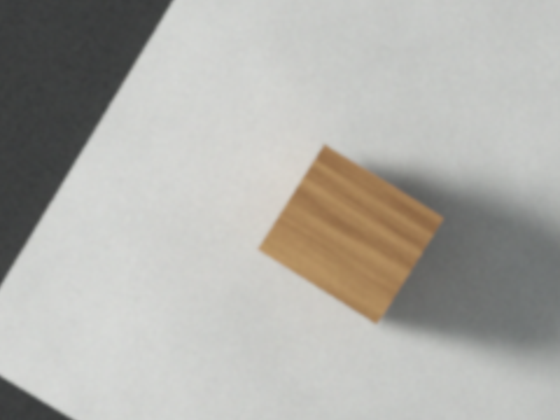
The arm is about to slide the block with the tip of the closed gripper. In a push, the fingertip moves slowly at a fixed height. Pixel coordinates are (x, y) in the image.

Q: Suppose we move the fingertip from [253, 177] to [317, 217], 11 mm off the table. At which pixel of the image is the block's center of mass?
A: [351, 236]

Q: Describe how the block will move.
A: It slides along with almost no turn.
